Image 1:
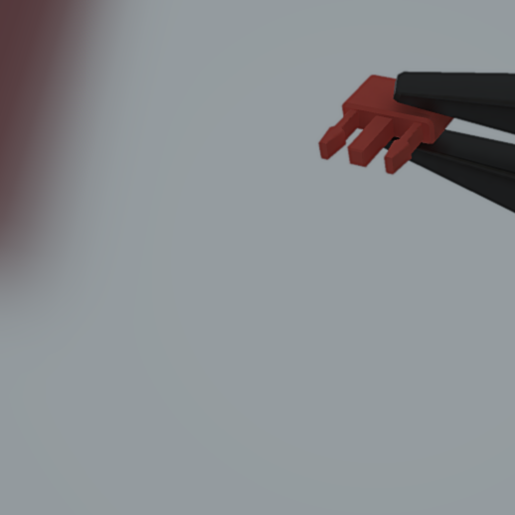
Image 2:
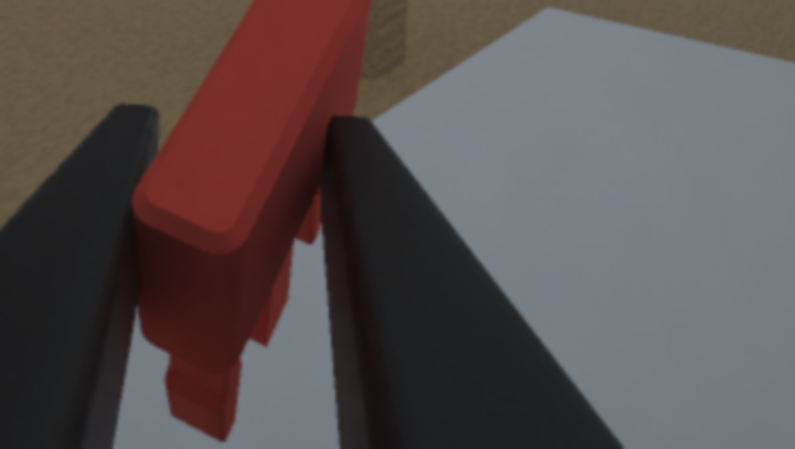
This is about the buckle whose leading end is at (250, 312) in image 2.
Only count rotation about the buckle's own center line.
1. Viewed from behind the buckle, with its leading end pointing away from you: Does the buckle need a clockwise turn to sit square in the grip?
no
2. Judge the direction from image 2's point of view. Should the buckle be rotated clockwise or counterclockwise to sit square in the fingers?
counterclockwise
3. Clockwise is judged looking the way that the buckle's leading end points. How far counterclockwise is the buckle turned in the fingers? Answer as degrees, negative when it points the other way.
-22.9
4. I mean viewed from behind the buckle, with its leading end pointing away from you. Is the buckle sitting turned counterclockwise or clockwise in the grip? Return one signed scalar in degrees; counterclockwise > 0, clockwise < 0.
-22.9
